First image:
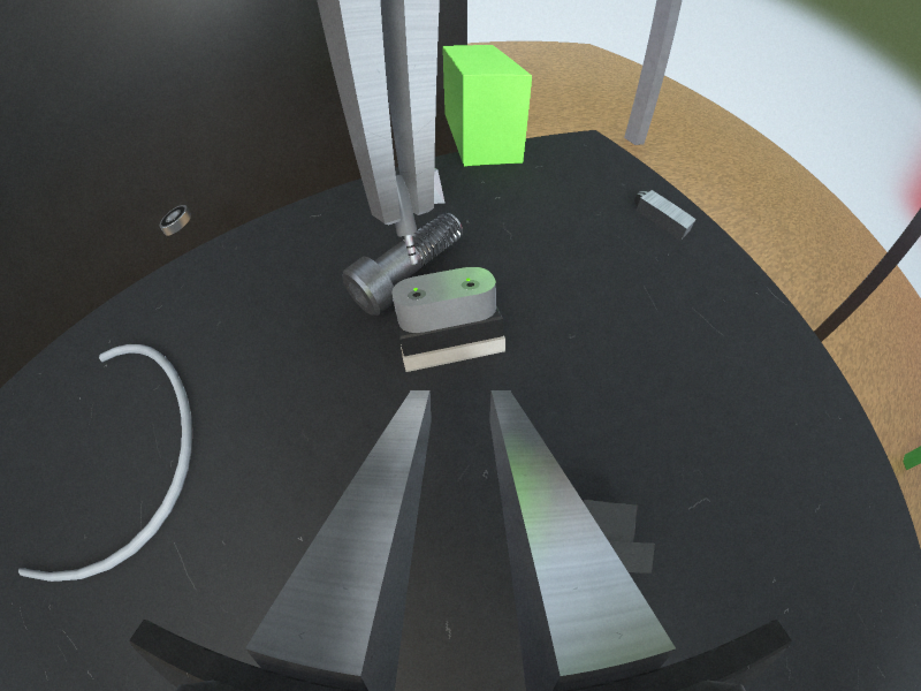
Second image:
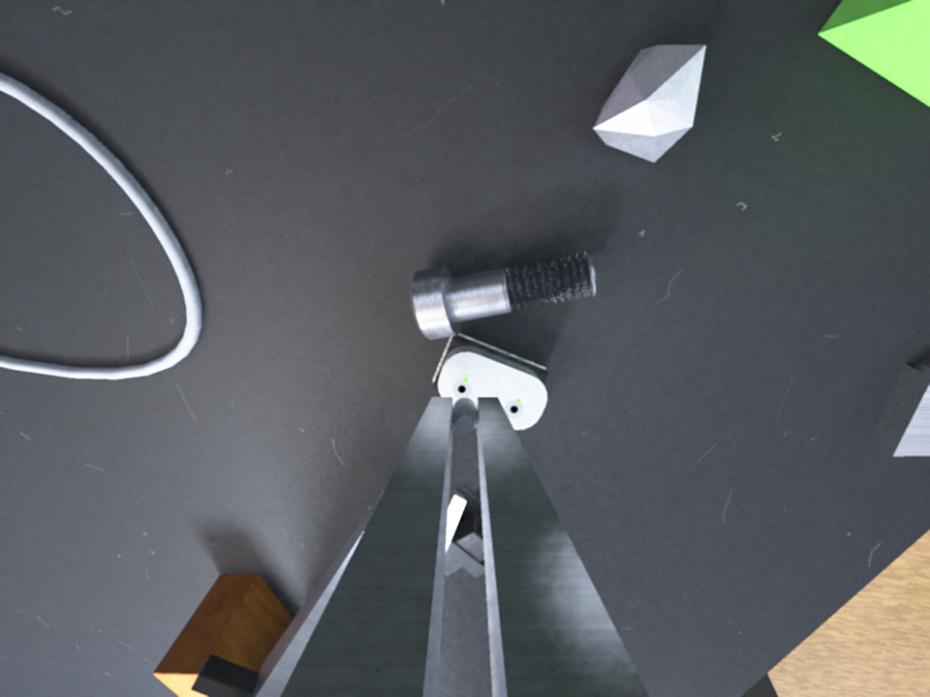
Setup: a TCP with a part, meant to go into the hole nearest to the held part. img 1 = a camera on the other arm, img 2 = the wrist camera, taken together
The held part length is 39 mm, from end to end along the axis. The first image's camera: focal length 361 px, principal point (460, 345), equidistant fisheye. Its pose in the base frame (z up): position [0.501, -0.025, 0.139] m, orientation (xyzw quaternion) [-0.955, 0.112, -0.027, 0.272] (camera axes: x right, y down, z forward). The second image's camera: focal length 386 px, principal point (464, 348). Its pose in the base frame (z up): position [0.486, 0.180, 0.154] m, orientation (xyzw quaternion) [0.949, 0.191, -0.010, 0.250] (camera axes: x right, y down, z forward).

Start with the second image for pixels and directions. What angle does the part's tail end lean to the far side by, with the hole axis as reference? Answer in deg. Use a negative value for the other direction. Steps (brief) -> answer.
Tip at (464, 402)
30 mm back along its center line: (465, 418)
If it were straight, that would be at (464, 432)
The difference has a component of 14.4 px to the near side
At about 2.86 px/mm, that's 14.4 / 2.86 = 5.0 mm
Its tail end leans asin(5.0 / 30) = 10° that way, so its tip points to the far side
Answer: -10
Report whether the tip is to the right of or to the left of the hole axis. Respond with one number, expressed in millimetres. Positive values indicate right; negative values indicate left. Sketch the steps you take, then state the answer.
Tip at (464, 402), hole at (461, 389)
Gap along the axis ≈ 16.1 mm
Pushed straight in, it lands at (464, 390)
Its miss has a component of 2.8 px right
Scale that way ≈ 2.25 px/mm
Offset = 2.8 / 2.25 = 1.2 mm
Answer: 1.2
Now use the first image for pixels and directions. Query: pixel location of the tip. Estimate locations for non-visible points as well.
(414, 263)
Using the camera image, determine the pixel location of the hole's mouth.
(416, 294)
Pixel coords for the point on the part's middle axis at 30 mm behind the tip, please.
(399, 197)
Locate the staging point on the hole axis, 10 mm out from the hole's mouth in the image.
(413, 275)
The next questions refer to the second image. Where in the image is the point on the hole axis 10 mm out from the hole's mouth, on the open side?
(461, 396)
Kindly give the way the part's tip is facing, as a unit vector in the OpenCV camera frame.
[0.00, -0.03, 1.00]
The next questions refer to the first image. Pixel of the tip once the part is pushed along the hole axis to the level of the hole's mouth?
(419, 294)
